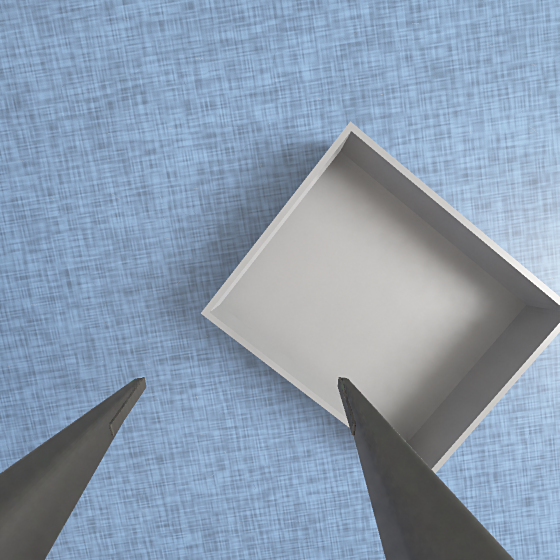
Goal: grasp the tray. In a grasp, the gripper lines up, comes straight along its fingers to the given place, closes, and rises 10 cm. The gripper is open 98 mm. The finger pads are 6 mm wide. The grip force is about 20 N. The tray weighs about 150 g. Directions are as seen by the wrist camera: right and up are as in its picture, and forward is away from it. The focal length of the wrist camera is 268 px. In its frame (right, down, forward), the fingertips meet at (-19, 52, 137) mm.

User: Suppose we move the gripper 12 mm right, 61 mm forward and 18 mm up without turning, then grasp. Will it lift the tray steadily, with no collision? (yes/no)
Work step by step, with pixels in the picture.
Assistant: Open fingertips: (203, 325) and (335, 325)
Their height above the table: 7 mm
Way in: clear.
The fingers overlap it by 27 mm from their tips.
Width at the pads: 22 mm
Once gripped, the pads press on it head-on.
Weight: about 150 g
Center of mass: (376, 306)
The pads can hold that.
Answer: yes

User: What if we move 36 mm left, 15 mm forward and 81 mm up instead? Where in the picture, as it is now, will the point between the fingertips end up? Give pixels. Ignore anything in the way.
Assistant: (182, 228)

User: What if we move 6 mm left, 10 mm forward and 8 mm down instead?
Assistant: (233, 389)
